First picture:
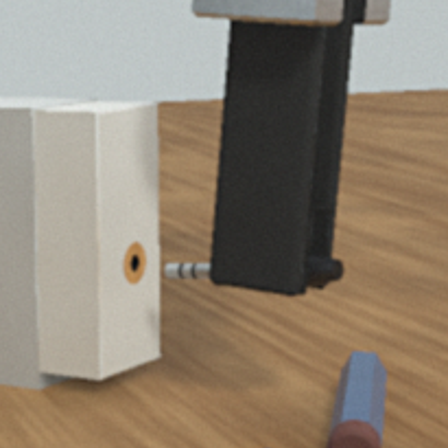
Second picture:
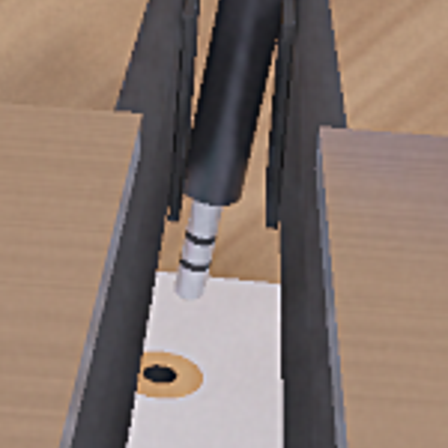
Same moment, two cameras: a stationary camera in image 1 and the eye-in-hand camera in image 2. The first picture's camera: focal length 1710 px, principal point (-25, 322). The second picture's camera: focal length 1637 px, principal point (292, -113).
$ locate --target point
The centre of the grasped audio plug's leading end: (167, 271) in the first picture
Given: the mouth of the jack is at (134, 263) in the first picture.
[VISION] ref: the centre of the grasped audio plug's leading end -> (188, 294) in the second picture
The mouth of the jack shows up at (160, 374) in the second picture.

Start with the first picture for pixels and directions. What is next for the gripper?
Swing the grasped audio plug's back end 4 deg down in the image and 5 deg away from the camera, pivoting on its tip. Shift the grasped audio plug 1.1 mm up in the image and 1.8 mm away from the camera. Then slide it straight in.

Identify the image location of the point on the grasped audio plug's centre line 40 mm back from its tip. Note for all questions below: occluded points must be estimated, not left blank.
(319, 270)

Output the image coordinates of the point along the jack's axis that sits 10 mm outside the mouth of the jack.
(171, 266)

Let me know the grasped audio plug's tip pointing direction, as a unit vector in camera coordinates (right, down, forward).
[-0.75, -0.01, 0.66]

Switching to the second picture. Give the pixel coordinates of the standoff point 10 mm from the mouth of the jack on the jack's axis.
(170, 297)

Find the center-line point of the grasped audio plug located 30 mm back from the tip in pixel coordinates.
(238, 62)

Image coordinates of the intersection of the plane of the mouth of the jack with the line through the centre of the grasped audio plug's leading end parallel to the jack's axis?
(177, 372)

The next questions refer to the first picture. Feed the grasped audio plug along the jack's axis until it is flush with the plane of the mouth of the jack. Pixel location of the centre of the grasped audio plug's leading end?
(130, 267)
